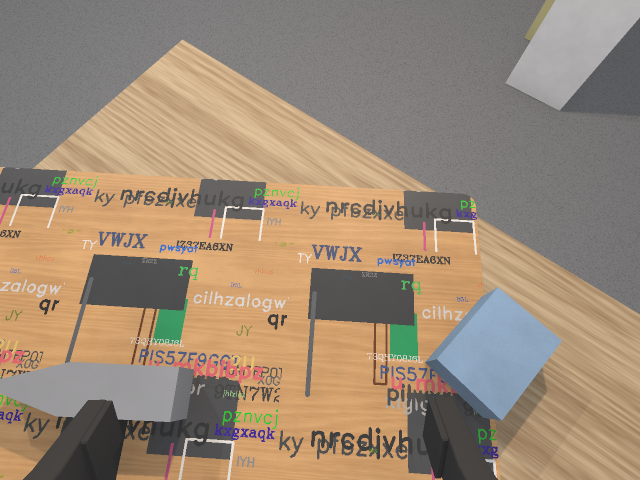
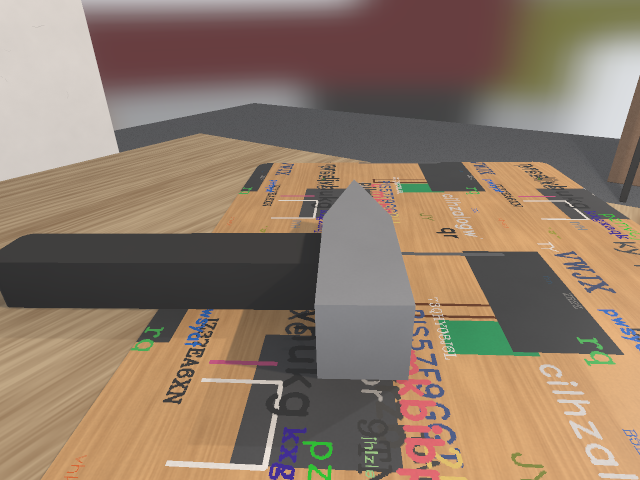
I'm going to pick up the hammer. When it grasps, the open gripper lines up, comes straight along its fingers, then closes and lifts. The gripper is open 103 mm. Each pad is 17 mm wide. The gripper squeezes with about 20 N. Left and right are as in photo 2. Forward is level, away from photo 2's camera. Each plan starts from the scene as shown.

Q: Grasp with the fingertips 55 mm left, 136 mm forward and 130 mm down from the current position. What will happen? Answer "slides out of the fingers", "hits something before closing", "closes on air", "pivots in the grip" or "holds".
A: pivots in the grip

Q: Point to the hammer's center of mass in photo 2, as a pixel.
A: [343, 267]

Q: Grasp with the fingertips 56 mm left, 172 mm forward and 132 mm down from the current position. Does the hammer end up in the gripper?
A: No.
